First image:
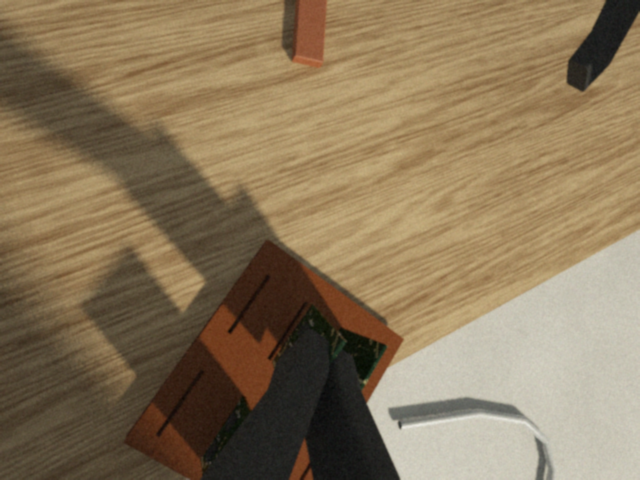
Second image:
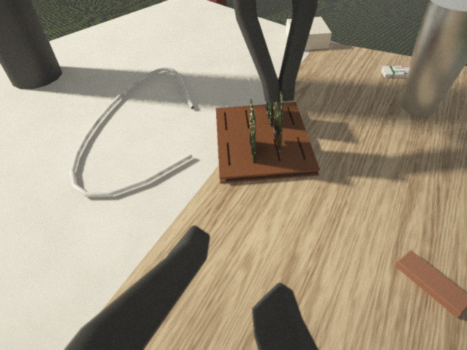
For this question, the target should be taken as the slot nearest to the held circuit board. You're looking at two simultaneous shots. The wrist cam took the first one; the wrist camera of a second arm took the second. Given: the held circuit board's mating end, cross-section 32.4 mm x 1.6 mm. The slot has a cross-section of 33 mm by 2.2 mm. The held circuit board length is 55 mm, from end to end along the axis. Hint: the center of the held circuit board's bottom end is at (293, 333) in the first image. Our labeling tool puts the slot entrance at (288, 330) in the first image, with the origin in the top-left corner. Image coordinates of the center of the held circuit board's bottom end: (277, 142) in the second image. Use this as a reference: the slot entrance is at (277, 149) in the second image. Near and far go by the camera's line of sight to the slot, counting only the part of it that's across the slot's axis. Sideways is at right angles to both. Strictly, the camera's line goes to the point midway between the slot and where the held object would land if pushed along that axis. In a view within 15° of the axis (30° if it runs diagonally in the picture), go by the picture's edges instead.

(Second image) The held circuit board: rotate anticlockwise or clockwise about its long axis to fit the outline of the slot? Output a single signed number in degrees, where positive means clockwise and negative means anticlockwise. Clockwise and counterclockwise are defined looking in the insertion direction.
1
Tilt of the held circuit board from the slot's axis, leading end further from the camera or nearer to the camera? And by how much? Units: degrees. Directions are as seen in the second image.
10 degrees nearer
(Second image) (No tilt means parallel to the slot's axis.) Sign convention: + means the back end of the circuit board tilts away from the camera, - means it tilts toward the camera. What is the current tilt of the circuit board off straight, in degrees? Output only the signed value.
+10
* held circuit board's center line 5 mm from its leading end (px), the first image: (294, 336)
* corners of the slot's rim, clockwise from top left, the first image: (305, 300), (308, 303), (270, 360), (267, 358)
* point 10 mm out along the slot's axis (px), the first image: (293, 333)
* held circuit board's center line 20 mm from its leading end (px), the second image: (277, 123)
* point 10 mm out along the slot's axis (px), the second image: (277, 141)
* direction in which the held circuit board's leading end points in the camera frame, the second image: [0.05, 0.81, 0.59]
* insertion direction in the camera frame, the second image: [0.04, 0.70, 0.72]
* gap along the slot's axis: 9.0 mm
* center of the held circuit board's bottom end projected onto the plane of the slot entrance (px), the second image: (276, 149)
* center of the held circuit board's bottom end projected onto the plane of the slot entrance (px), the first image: (288, 330)
